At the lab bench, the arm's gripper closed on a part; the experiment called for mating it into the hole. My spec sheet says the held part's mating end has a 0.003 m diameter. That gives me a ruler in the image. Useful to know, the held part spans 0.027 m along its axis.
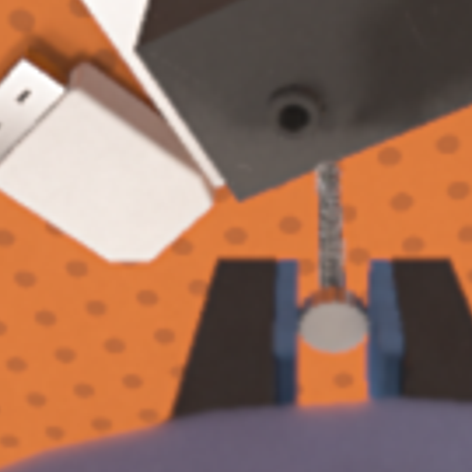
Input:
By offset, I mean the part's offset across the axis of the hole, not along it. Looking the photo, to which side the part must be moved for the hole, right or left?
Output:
Left
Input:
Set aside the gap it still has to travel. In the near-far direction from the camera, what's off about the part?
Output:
It's too far from the camera.
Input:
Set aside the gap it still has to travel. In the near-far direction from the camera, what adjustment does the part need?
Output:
Move it nearer the camera.
